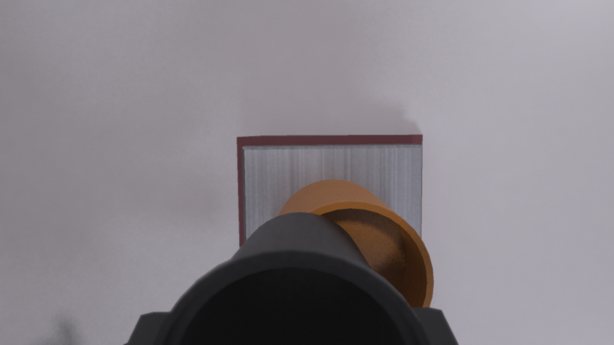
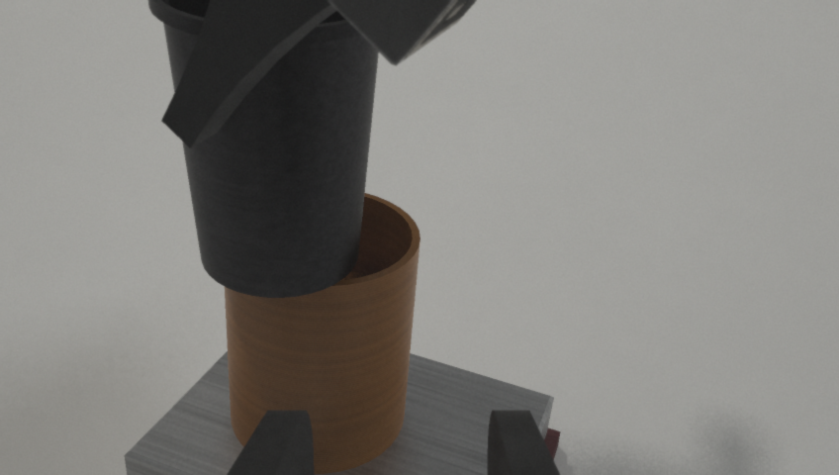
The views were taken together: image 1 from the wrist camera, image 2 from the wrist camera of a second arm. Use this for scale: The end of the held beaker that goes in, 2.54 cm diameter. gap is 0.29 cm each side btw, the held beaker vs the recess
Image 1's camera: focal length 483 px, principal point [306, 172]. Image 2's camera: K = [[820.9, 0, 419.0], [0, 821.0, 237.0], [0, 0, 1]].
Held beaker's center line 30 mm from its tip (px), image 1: [295, 342]
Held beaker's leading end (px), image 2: [280, 251]
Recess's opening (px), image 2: [322, 231]

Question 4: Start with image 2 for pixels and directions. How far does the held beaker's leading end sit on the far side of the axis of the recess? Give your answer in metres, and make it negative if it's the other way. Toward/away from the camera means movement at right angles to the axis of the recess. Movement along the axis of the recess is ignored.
-0.0078

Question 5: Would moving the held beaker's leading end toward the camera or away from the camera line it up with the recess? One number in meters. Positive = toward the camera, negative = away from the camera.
-0.0078
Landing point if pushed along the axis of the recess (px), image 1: [300, 273]
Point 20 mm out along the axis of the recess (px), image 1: [365, 325]
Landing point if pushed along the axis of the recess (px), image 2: [280, 254]

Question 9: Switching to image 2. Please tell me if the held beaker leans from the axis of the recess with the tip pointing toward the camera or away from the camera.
Away

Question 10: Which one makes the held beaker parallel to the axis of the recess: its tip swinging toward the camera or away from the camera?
Toward
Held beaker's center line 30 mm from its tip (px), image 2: [276, 77]
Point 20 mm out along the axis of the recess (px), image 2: [324, 123]
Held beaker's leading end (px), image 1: [300, 274]
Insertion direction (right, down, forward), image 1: [-0.03, -0.09, 0.99]
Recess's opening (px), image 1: [350, 284]

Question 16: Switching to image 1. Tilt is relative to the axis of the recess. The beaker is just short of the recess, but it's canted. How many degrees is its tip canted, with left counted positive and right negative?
-2°

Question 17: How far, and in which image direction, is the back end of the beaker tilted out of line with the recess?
2° to the left
